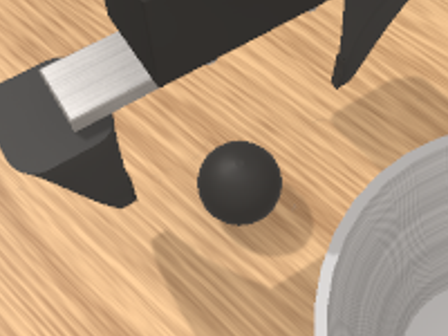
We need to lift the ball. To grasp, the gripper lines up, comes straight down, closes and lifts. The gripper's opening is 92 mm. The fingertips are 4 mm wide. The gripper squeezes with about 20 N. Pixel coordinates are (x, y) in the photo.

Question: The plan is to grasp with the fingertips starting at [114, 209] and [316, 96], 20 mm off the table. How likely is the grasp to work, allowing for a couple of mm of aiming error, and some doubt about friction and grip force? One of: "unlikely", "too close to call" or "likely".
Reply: unlikely
